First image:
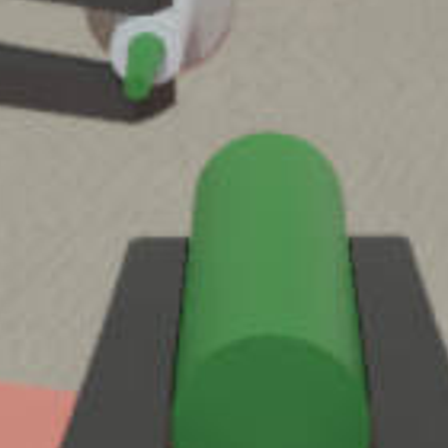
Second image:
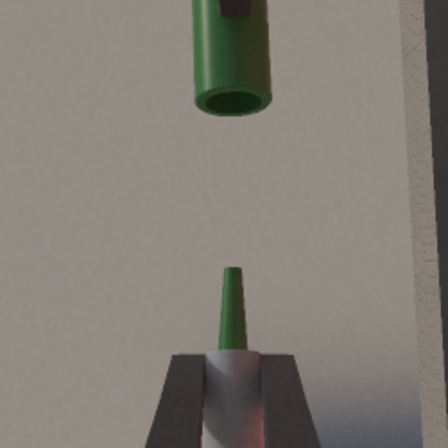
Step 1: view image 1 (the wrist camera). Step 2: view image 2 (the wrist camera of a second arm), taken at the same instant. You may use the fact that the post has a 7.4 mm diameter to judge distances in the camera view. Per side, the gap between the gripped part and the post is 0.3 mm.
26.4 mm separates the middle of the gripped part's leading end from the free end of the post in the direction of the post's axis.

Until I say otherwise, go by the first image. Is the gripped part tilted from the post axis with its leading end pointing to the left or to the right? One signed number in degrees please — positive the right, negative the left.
-1
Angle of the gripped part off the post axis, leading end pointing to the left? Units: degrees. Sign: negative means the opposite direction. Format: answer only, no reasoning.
1
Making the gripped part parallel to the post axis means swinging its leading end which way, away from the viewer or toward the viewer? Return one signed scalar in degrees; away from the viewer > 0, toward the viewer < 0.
-2
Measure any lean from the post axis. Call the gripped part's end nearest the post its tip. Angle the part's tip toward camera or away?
toward
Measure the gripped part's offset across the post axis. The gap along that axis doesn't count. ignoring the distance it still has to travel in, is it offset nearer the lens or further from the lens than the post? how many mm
nearer the lens, 1.9 mm
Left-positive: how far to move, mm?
11.7 mm
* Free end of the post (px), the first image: [137, 87]
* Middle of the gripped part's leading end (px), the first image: [268, 202]
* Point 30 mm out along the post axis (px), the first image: [101, 220]
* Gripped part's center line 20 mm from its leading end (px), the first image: [269, 310]
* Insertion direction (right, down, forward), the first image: [0.03, -0.25, 0.97]
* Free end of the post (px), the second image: [232, 268]
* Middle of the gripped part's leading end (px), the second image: [233, 103]
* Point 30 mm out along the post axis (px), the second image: [232, 43]
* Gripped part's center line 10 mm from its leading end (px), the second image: [230, 38]
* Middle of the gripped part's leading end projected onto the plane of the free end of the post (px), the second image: [233, 288]
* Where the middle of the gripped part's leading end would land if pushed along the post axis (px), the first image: [274, 88]
